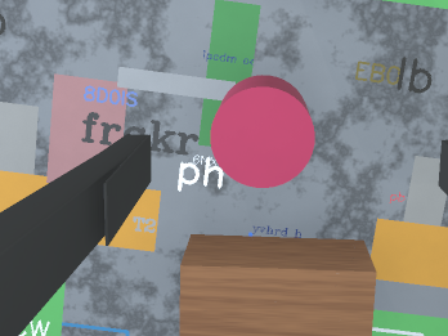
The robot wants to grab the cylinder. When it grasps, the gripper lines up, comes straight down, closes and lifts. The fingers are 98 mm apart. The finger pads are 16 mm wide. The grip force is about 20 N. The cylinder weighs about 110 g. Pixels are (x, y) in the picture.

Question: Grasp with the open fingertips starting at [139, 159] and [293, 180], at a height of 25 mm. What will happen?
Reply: A finger catches its edge, and pushes it aside.
